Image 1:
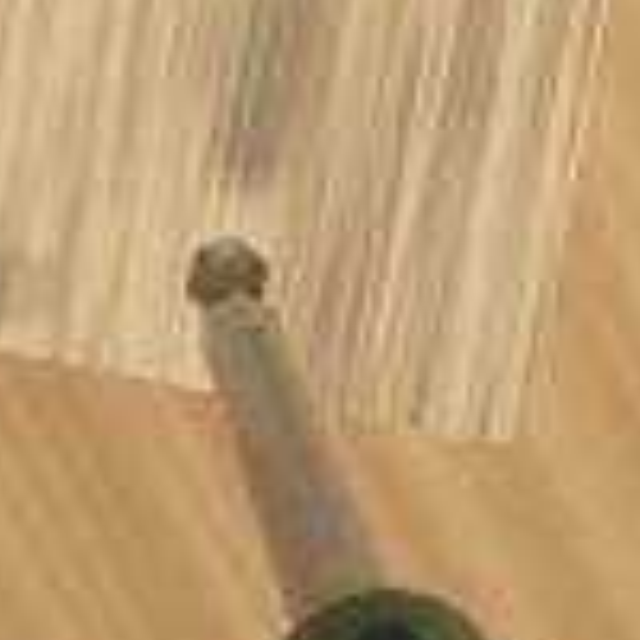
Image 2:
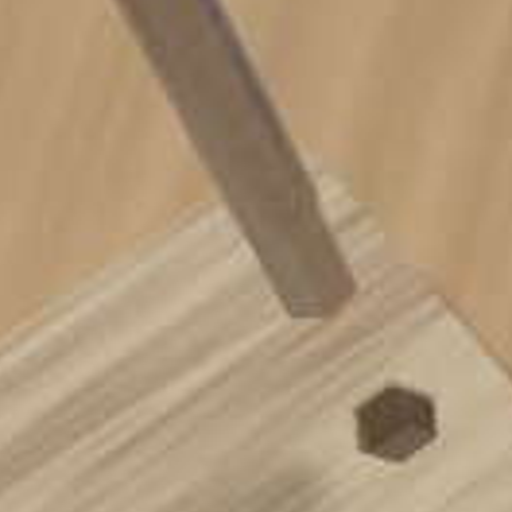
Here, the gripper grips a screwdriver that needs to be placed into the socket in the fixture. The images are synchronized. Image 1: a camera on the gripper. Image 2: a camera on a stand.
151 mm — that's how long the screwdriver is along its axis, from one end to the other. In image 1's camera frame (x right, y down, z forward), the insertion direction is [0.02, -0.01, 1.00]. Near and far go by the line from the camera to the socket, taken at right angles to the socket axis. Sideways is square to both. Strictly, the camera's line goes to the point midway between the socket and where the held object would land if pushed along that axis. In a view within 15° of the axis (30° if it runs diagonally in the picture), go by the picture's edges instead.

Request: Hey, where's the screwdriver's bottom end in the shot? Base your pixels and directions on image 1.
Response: [238, 329]
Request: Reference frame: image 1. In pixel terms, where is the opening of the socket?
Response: [225, 279]
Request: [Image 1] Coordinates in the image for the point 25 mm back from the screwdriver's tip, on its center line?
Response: [273, 423]
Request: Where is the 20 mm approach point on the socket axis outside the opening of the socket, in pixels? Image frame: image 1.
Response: [196, 334]
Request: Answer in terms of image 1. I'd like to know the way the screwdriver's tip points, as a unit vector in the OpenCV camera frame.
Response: [-0.18, -0.05, 0.98]
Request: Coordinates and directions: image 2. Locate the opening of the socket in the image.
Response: [395, 422]
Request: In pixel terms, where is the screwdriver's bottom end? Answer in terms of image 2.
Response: [320, 291]
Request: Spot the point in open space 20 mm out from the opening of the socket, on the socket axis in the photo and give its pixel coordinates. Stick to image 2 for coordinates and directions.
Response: [346, 304]
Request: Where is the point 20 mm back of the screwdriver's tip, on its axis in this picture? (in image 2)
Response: [231, 120]
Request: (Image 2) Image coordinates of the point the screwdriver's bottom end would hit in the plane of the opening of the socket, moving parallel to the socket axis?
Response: [367, 402]
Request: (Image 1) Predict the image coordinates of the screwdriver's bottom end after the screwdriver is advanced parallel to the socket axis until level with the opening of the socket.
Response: [261, 278]
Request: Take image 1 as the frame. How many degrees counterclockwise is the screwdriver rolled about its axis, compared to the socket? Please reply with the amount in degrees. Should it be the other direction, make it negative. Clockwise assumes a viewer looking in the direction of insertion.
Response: 11
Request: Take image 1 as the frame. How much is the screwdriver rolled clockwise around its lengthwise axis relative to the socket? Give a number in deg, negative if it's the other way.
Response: -11
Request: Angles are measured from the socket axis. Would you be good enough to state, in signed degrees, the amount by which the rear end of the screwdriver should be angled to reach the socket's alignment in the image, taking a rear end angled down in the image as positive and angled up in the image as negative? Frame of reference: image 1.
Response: -2°
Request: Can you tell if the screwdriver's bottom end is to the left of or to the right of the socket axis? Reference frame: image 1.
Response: Right
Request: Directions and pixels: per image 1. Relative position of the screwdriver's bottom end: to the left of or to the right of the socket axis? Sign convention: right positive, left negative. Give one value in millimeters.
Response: 3.0
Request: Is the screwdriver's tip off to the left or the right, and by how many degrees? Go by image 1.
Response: The left, 12°
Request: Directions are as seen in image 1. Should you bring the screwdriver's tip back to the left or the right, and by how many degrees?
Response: The right, 12°
